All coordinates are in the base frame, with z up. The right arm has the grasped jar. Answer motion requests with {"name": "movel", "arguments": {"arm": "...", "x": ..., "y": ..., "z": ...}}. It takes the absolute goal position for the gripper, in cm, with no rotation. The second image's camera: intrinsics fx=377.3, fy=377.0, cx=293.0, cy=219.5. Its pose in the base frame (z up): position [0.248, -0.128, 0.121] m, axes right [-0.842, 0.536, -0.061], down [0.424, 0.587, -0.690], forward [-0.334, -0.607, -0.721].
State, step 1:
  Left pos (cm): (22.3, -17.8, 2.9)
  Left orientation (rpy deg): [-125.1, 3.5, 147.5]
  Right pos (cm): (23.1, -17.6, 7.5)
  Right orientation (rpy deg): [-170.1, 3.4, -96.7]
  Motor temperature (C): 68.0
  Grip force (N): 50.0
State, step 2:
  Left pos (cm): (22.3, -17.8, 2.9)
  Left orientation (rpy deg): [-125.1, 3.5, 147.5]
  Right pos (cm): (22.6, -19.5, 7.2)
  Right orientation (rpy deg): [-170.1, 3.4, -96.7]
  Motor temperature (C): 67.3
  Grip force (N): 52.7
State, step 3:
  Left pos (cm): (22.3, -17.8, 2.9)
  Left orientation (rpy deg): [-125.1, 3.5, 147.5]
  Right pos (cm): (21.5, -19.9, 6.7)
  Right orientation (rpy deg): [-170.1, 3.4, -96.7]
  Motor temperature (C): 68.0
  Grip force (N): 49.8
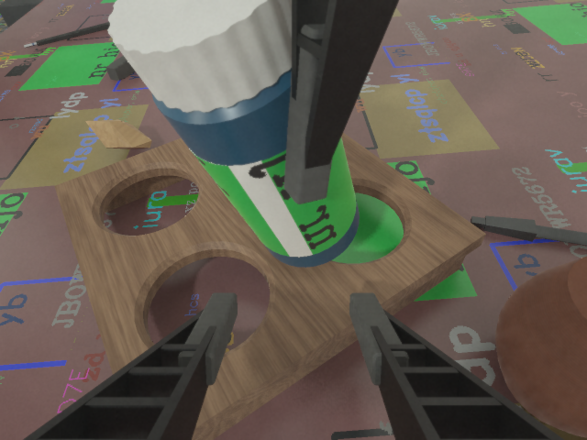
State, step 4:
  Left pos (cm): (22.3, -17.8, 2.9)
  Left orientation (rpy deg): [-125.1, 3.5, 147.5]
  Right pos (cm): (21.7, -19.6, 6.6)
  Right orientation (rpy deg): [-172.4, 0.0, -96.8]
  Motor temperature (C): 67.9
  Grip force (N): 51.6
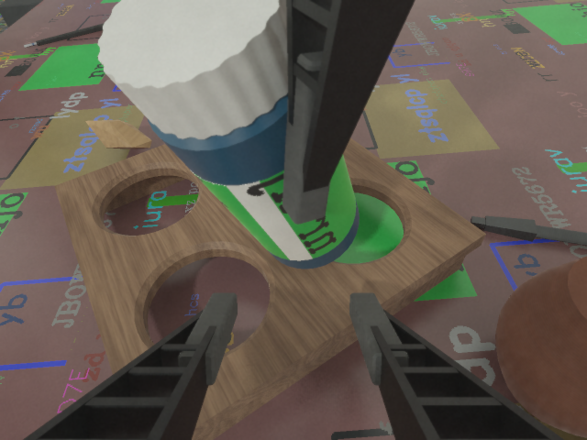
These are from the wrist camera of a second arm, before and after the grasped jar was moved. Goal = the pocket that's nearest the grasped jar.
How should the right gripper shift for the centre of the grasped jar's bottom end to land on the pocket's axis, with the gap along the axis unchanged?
{"name": "movel", "arguments": {"arm": "right", "x": 20.0, "y": -19.5, "z": 6.6}}
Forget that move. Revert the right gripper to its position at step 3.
{"name": "movel", "arguments": {"arm": "right", "x": 21.5, "y": -19.9, "z": 6.7}}
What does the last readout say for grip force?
51.6 N
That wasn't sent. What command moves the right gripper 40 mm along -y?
{"name": "movel", "arguments": {"arm": "right", "x": 21.7, "y": -23.6, "z": 6.6}}
